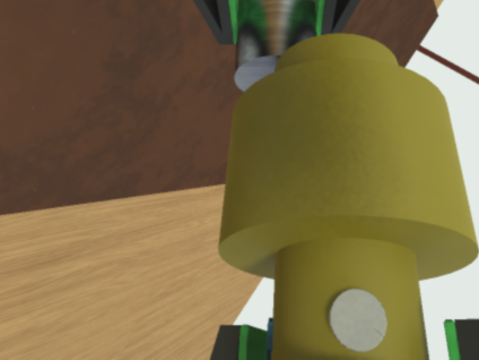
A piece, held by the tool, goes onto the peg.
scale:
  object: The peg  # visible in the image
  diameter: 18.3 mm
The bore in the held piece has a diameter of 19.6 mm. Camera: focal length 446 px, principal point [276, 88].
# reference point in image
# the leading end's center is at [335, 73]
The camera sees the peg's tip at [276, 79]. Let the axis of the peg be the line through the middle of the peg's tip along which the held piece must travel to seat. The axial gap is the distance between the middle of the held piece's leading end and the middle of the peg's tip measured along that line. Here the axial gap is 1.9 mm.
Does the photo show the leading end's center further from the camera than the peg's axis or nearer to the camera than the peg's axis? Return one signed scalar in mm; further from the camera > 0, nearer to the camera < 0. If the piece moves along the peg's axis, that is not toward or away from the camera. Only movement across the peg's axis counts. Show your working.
Leading end at [335, 73], peg at [276, 79]
Gap along the axis ≈ 1.9 mm
Pushed straight on, it lands at [334, 65]
Its miss has a component of 11.4 px nearer to the camera
Scale that way ≈ 2.55 px/mm
Offset = 11.4 / 2.55 = 4.5 mm
Answer: -4.5
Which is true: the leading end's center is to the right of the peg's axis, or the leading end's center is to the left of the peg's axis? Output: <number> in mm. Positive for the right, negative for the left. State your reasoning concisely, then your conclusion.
Leading end at [335, 73], peg at [276, 79]
Gap along the axis ≈ 1.9 mm
Pushed straight on, it lands at [334, 65]
Its miss has a component of 58.3 px to the right
Scale that way ≈ 4.76 px/mm
Offset = 58.3 / 4.76 = 12.2 mm
Answer: 12.2
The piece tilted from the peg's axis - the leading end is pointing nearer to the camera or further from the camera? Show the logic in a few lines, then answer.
Leading end at [335, 73]
30 mm back along its center line: [342, 219]
If it were straight, that would be at [347, 224]
The difference has a component of 3.9 px nearer to the camera
At about 1.53 px/mm, that's 3.9 / 1.53 = 2.5 mm
Its rear end leans asin(2.5 / 30) = 5° that way, so its leading end points further from the camera
Answer: further
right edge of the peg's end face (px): [319, 77]
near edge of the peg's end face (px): [273, 55]
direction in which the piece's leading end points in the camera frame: [0.04, -0.82, 0.58]
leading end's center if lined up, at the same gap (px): [276, 87]
